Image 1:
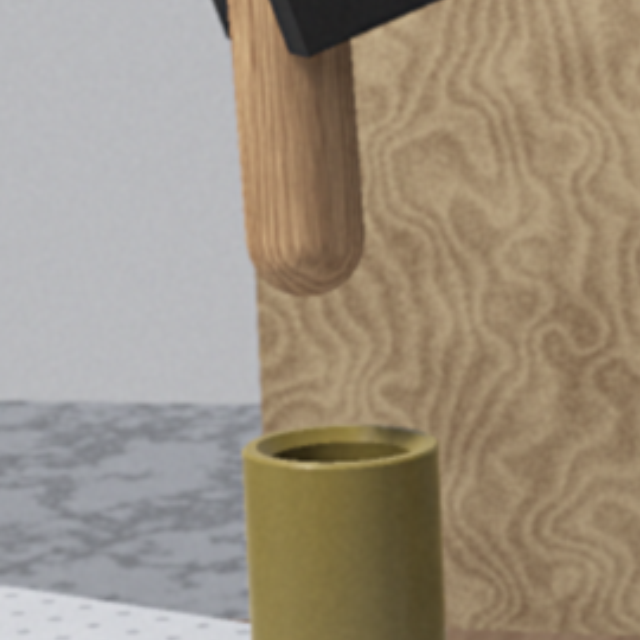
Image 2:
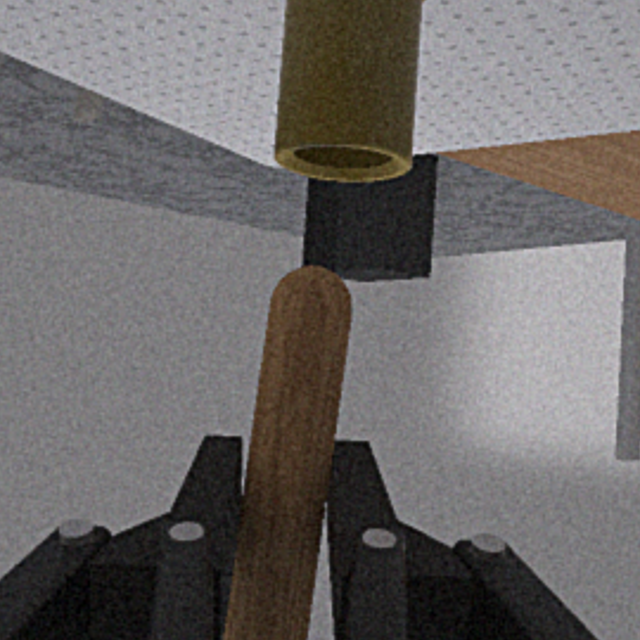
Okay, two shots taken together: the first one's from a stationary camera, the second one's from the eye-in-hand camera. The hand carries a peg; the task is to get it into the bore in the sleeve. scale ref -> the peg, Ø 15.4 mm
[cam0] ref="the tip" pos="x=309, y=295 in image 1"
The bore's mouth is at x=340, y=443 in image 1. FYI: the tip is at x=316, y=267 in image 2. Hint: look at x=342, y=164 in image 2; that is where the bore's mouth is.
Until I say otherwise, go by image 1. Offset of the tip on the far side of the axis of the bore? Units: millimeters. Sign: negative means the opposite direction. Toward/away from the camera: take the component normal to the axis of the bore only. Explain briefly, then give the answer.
Image 1: tip at x=309, y=295, bore at x=340, y=443
Image 2: tip at x=316, y=267, bore at x=342, y=164
Let g be the gap along the axis, d the offset away from image 1's camera, and s the offset to the right in image 1
s ≈ -3.2 mm
In image 1 it looks 19.0 mm out along the axis: 0.98 g + 0.21 d = 19.0
In image 2 it looks -3.3 mm across the axis (right is positive): -0.92 d + 0.4 s = -3.3
Solving: g = 18.9 mm, d = 2.2 mm
=> 2.2
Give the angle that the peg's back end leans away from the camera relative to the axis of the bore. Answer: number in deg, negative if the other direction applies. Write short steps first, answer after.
If it were straight, the peg would be seen about 81° from end-on
It's seen about 84° from end-on
Its back end leans 84 - 81 = 3° away from the camera, so its tip points toward the camera
=> 3
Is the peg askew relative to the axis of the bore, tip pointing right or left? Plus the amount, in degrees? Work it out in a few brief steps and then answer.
Tip at x=309, y=295
20 mm back along its center line: x=298, y=140
If it were straight, that would be at x=303, y=140
The difference has a component of 4.8 px left
At about 7.82 px/mm, that's 4.8 / 7.82 = 0.6 mm
Its back end leans asin(0.6 / 20) = 2° that way, so its tip points right
=> 2 degrees right
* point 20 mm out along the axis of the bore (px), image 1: x=334, y=289
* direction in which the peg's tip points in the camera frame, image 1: [0.07, 1.00, 0.04]
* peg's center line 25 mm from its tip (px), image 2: x=297, y=402
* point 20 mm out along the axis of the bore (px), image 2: x=334, y=272
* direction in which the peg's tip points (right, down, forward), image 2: [0.14, -0.99, 0.05]
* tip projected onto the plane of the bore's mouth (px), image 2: x=324, y=166
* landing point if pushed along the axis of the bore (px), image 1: x=315, y=441
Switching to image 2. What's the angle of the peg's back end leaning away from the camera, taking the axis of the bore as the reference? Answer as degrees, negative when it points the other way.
0
